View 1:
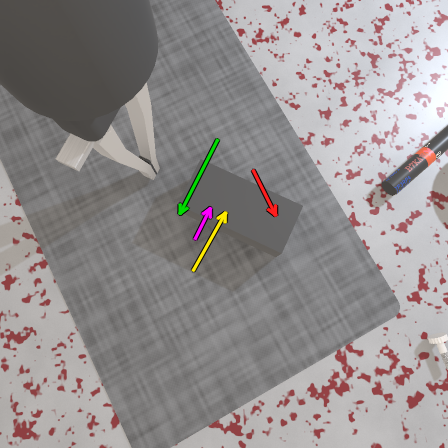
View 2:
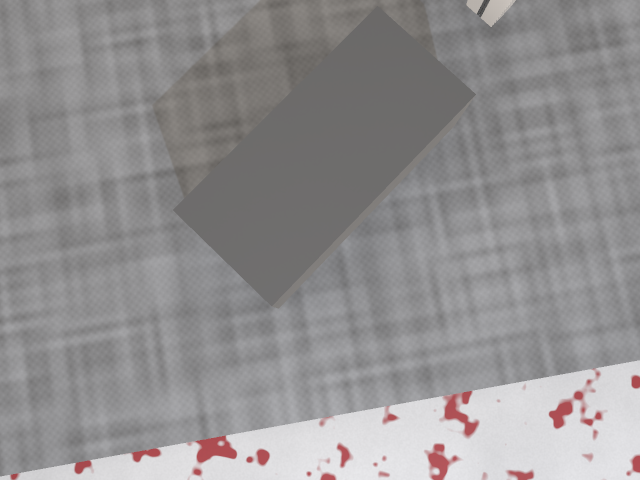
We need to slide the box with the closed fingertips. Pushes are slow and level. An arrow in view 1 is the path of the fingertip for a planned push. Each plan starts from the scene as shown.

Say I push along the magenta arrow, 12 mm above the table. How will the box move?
It slides, and turns clockwise by about 20° (seen from above).

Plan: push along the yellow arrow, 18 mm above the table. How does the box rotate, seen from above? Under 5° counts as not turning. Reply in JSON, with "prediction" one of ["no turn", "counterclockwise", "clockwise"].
{"prediction": "clockwise"}

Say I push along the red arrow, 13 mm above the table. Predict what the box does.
It slides, and turns clockwise by about 20° (seen from above).
